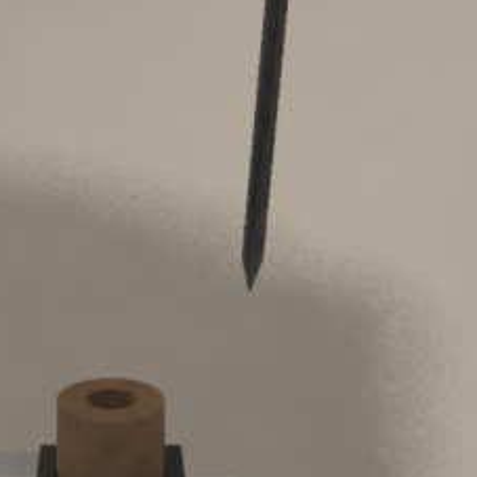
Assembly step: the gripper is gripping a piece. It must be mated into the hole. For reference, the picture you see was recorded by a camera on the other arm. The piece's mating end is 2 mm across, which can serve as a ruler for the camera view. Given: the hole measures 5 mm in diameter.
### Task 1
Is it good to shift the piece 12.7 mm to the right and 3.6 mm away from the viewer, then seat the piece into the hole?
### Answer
No. That move goes the wrong way. Tilt the piece's rear end 3° to the left and 4° toward the viewer, pivoting on its tip. Shift the piece 12.7 mm to the left and 3.6 mm away from the viewer. Then guide it straight in.
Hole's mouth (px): [110, 399]
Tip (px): [249, 290]
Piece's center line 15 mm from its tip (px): [264, 124]
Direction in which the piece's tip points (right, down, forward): [-0.06, 0.96, 0.28]
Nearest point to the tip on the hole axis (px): [110, 275]
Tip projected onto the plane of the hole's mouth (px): [244, 417]
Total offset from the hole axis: 13.2 mm
